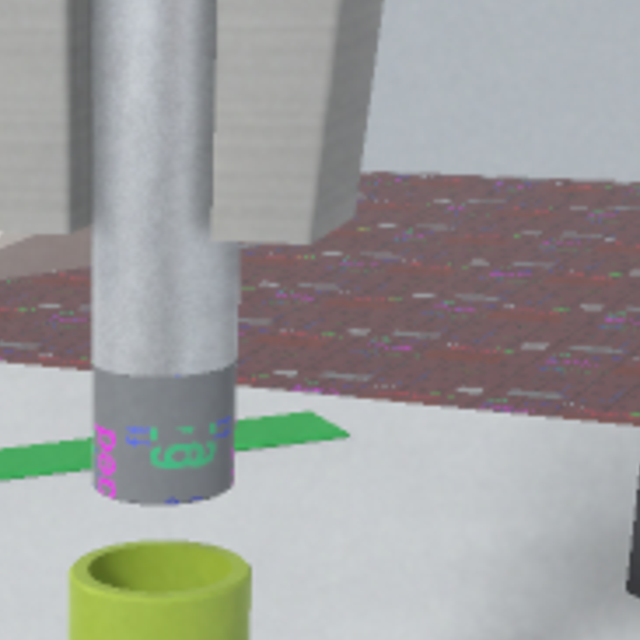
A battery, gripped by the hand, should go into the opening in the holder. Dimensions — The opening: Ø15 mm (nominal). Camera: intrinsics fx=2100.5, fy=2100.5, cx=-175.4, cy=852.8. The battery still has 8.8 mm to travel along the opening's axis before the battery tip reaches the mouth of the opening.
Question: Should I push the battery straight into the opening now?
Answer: Yes. It's lined up and straight, so slide it straight in.

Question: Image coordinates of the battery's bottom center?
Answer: (163,486)

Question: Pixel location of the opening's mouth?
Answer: (159,567)

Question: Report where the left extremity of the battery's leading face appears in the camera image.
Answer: (93,487)

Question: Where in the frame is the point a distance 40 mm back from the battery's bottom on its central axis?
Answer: (168,74)

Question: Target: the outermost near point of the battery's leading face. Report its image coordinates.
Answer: (162,507)

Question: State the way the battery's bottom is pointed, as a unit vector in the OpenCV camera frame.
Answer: [0.06, 0.89, 0.45]

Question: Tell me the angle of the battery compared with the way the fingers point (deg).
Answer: 0 degrees

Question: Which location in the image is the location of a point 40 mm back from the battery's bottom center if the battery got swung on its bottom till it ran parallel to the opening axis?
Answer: (167,74)
